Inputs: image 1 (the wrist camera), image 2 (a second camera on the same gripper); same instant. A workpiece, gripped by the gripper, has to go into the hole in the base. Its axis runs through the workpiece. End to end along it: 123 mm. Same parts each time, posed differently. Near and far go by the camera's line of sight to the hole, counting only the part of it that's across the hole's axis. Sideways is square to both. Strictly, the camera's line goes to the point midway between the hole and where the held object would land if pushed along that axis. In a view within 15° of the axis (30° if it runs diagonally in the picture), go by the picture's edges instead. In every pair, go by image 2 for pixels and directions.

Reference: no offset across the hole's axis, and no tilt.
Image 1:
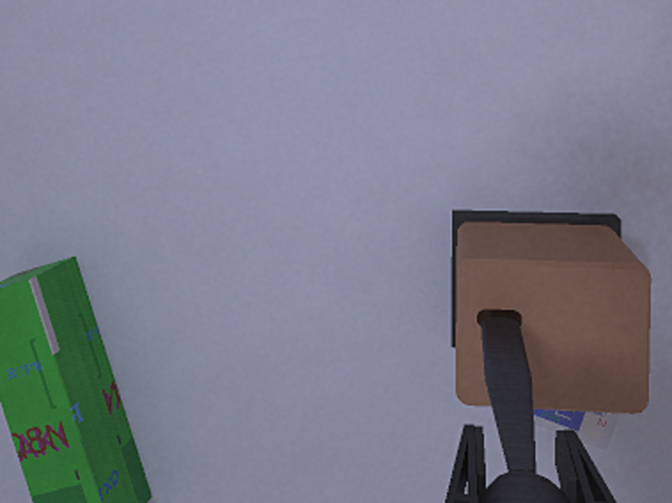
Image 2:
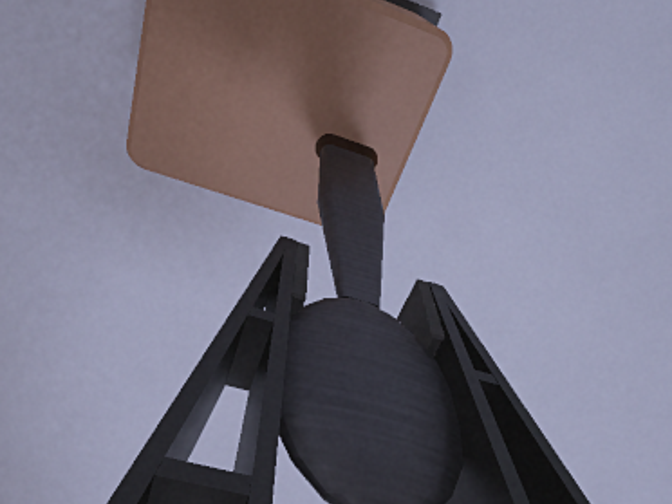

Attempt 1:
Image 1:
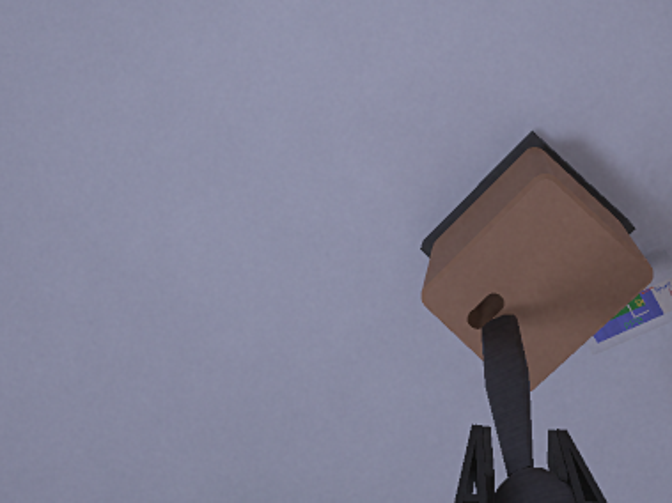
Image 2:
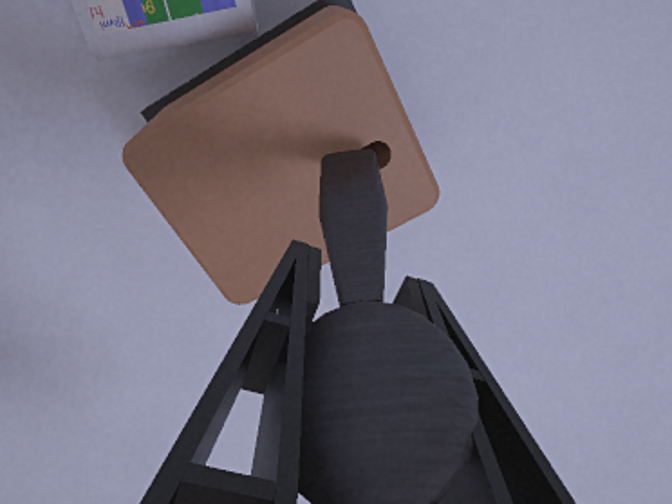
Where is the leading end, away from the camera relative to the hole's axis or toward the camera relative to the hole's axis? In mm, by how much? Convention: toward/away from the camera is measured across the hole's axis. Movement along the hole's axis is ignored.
Toward, 4.9 mm
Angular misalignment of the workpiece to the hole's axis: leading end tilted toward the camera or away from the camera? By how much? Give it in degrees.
Toward, 1°
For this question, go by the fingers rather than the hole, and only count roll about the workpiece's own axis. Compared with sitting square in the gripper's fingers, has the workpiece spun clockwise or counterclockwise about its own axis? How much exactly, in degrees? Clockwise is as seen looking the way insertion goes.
Counterclockwise, 27°
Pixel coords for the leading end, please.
[348, 156]
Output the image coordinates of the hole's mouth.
[361, 164]
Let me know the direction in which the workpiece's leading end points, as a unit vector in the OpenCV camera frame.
[0.00, -0.54, 0.84]

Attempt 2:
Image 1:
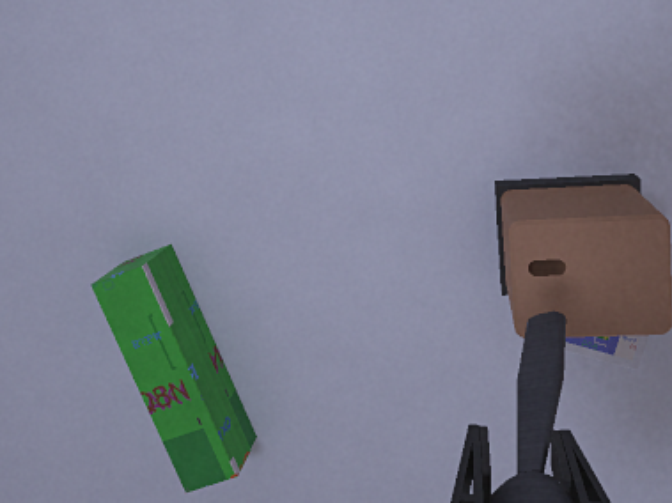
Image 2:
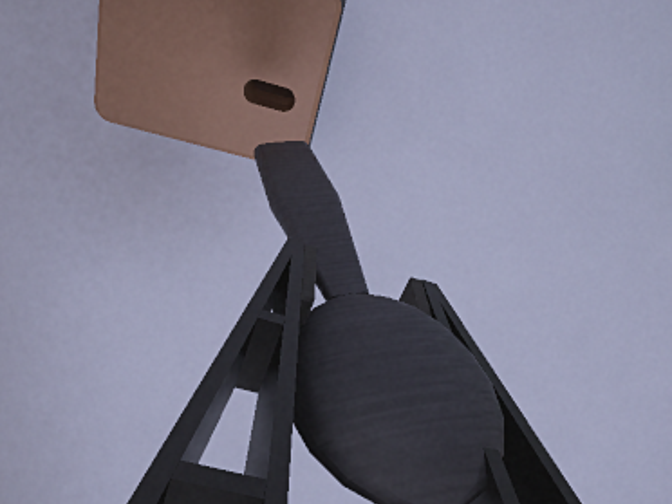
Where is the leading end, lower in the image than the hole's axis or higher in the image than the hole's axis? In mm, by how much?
Lower, 6.9 mm
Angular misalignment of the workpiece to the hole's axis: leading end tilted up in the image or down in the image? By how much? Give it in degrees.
Up, 5°
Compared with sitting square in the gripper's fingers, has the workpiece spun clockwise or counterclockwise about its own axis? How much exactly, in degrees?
Counterclockwise, 20°
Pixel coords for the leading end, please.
[280, 147]
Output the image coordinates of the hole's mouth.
[269, 95]
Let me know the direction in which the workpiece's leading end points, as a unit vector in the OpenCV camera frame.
[-0.22, -0.55, 0.81]

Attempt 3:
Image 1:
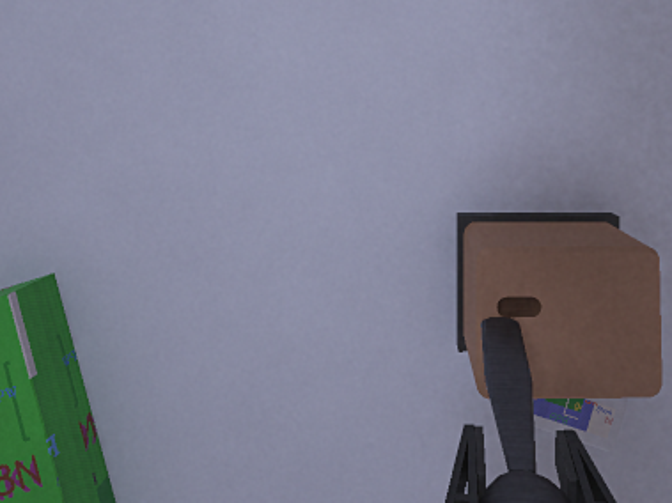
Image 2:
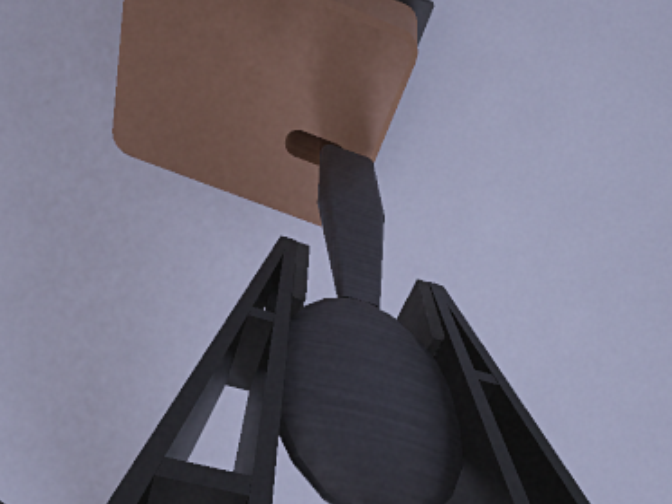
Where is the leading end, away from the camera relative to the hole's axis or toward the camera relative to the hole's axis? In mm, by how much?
Toward, 3.8 mm
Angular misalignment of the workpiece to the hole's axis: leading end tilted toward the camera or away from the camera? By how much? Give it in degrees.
Away, 5°
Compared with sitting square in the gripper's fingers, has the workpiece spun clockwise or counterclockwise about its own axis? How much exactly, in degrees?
0°
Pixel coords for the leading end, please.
[346, 155]
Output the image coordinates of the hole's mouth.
[315, 150]
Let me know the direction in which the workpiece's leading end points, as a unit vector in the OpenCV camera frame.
[0.00, -0.54, 0.84]

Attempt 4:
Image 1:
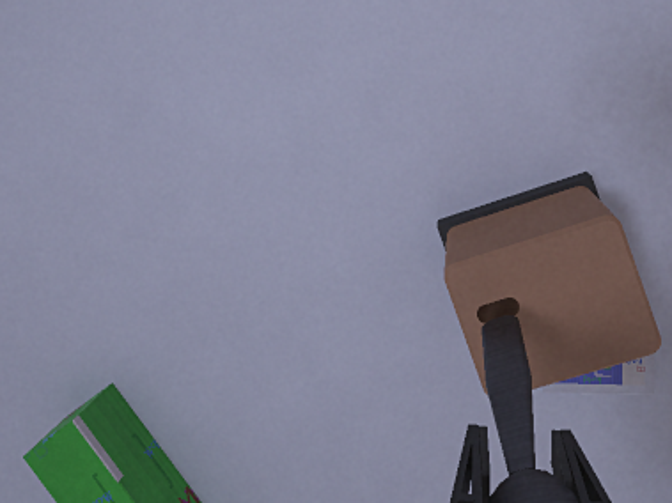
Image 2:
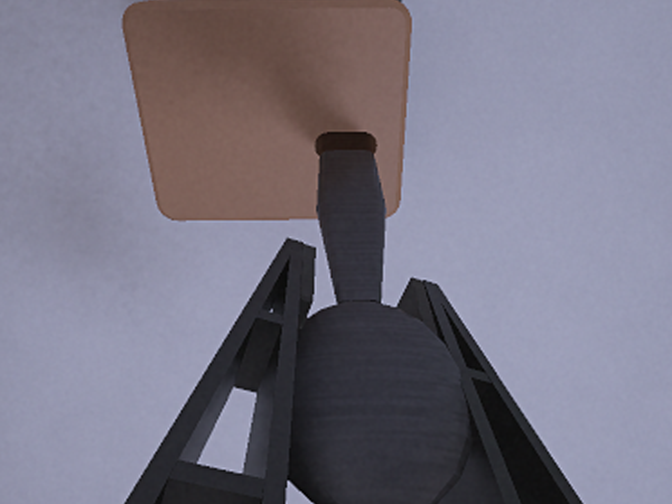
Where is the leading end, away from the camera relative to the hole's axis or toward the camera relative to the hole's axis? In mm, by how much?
Away, 0.2 mm
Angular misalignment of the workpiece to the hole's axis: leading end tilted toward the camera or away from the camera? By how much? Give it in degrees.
Toward, 1°
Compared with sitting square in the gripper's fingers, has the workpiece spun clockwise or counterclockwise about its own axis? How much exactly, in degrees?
Counterclockwise, 20°
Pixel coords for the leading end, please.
[346, 155]
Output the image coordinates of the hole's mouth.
[345, 146]
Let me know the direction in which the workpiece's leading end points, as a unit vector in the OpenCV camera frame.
[0.00, -0.54, 0.84]

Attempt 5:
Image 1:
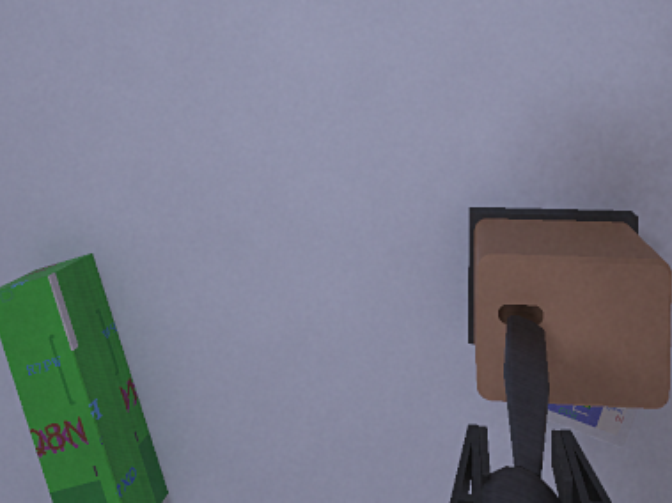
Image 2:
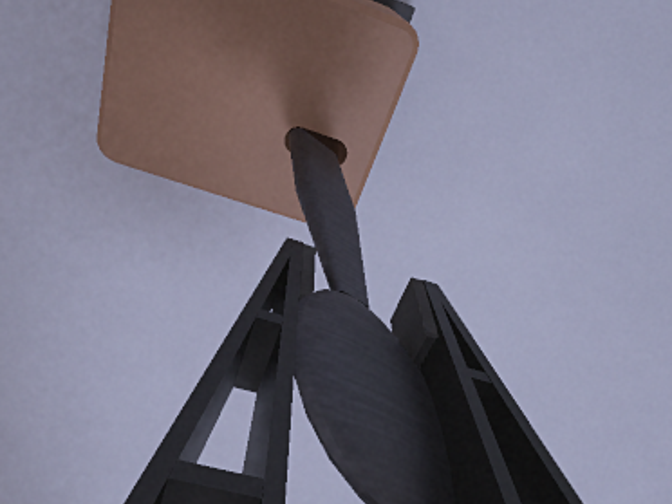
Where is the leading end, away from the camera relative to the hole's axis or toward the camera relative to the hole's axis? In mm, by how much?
Toward, 1.8 mm
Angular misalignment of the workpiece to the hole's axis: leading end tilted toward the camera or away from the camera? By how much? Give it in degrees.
Toward, 1°
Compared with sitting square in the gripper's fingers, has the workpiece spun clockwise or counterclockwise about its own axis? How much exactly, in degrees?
Clockwise, 19°
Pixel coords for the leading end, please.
[312, 144]
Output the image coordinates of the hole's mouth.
[316, 147]
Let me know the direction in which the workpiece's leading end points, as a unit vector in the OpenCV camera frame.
[-0.11, -0.57, 0.81]
